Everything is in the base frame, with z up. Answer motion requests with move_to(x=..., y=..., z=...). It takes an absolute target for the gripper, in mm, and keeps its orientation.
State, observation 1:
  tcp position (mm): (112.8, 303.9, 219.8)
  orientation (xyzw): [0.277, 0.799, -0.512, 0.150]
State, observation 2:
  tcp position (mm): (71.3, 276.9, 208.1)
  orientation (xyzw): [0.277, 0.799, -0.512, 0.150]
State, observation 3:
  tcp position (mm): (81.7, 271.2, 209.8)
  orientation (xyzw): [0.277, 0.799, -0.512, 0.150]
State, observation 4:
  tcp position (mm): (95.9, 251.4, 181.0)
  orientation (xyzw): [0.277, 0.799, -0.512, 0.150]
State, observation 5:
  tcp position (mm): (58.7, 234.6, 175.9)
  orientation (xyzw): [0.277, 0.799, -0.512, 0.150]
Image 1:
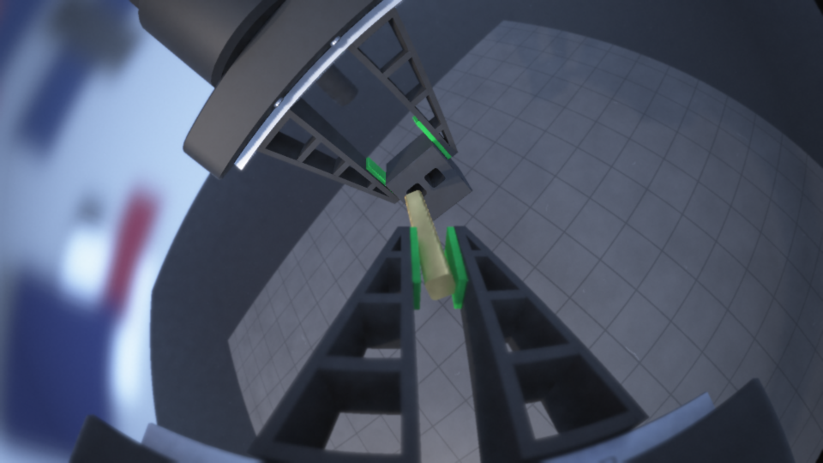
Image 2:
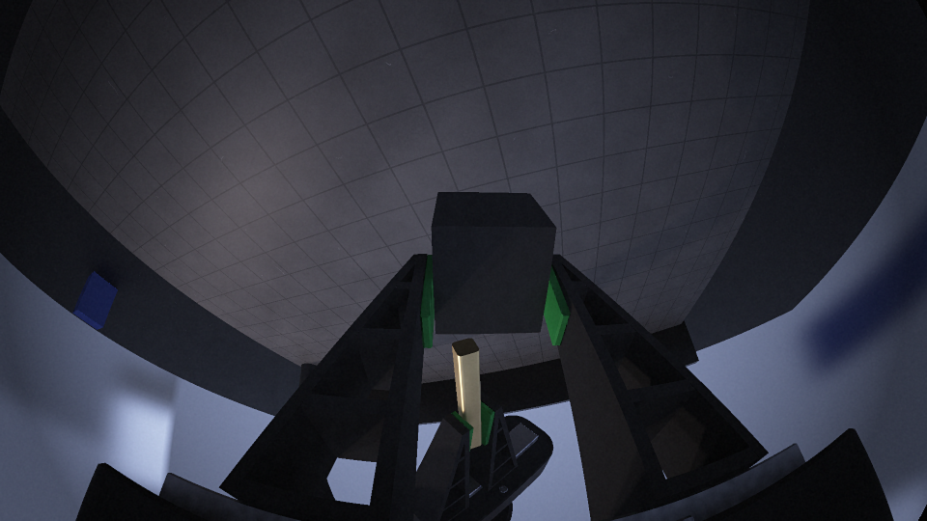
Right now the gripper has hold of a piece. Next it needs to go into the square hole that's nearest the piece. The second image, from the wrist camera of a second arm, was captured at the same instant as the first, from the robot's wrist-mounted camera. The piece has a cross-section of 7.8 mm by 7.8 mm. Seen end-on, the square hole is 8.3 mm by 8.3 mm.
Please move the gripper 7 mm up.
move_to(x=58.7, y=234.6, z=182.9)
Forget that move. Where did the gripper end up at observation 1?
(112.8, 303.9, 219.8)
